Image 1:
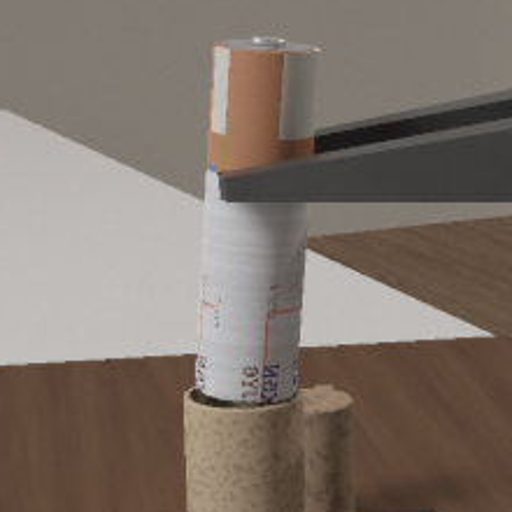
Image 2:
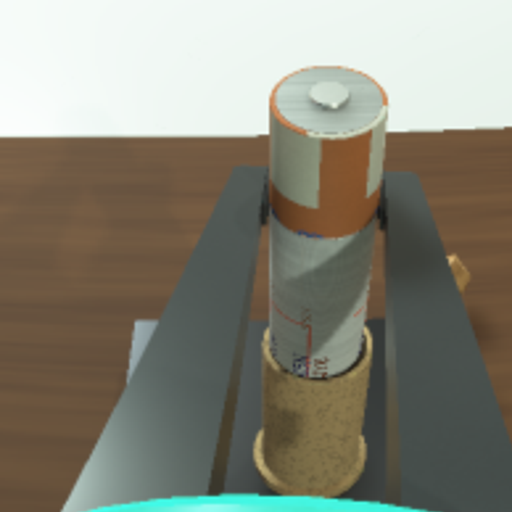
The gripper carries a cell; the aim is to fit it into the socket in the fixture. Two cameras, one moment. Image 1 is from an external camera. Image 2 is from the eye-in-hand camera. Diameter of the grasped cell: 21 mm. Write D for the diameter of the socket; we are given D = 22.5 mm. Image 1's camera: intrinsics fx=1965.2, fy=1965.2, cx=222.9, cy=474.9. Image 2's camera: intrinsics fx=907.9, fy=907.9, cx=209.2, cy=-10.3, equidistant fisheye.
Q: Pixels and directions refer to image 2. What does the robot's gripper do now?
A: Tilt the cell's back end 5.2° away from the camera, pivoting on its tip. Shift the cell 1 mm right. Then push it straight in.
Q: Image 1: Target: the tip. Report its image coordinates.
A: (245, 389)
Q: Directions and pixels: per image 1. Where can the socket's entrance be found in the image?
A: (243, 393)
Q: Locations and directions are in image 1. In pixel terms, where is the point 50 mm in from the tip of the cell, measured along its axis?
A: (260, 147)
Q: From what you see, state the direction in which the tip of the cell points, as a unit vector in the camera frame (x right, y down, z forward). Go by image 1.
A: [-0.06, 0.95, 0.31]
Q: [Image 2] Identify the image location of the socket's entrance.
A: (317, 342)
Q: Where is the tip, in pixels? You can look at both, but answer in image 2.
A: (315, 341)
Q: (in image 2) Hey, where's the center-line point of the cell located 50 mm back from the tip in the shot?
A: (325, 182)
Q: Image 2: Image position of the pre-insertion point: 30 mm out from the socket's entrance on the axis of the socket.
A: (324, 246)
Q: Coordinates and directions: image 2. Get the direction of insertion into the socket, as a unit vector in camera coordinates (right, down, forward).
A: [0.03, 0.90, 0.44]
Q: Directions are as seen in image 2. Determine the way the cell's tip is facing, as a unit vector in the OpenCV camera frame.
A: [0.04, 0.86, 0.51]
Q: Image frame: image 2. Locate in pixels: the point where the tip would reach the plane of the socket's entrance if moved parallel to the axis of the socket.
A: (315, 344)
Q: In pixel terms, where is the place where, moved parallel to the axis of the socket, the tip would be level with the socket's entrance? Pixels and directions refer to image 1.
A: (245, 394)
